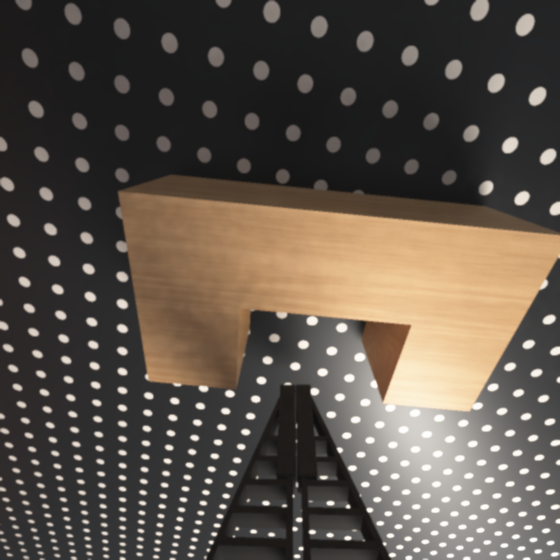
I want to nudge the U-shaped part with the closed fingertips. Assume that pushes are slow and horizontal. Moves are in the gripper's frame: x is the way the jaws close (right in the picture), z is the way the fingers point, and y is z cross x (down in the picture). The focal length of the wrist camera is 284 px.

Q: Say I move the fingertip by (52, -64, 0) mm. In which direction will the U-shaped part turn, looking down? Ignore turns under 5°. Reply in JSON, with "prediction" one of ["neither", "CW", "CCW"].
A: {"prediction": "CCW"}
